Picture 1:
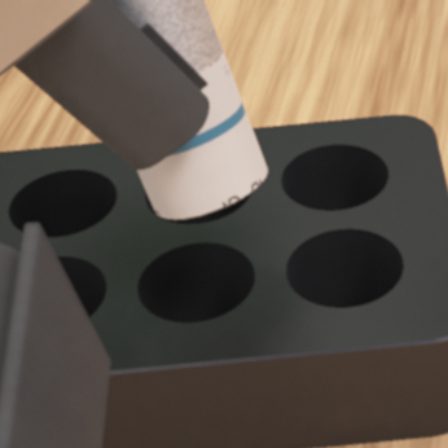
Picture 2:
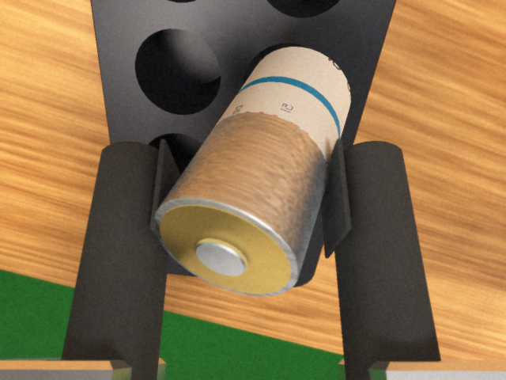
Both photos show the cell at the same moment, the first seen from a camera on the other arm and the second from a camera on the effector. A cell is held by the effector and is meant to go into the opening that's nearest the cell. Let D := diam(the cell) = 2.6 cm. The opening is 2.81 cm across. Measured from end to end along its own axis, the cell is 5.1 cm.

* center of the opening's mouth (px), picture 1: (196, 281)
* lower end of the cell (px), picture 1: (211, 190)
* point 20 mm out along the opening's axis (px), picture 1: (181, 215)
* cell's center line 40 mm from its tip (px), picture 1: (138, 11)
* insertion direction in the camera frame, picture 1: [0.06, 0.68, 0.73]
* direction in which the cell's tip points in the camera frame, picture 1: [0.30, 0.81, 0.51]
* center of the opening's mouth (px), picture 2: (285, 87)
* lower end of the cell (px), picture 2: (298, 96)
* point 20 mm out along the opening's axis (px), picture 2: (286, 112)
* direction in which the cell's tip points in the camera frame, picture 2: [0.33, -0.69, 0.64]
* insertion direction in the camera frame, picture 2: [0.05, -0.58, 0.81]
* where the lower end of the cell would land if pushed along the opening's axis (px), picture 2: (294, 64)
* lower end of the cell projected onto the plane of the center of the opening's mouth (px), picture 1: (229, 282)

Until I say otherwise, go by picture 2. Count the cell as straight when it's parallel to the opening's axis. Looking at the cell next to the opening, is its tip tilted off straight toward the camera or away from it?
Its tip is tilted off toward the camera.

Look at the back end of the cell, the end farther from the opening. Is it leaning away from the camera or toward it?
Away

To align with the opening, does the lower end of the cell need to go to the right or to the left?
left

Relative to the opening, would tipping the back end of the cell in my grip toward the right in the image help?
Yes

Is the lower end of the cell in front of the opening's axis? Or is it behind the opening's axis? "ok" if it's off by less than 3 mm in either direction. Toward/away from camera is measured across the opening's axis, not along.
in front

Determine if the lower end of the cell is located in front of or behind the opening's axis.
in front

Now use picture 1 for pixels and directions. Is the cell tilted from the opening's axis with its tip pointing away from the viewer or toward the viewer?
toward

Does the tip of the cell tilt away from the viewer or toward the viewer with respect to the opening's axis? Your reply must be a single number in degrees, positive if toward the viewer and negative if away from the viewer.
17
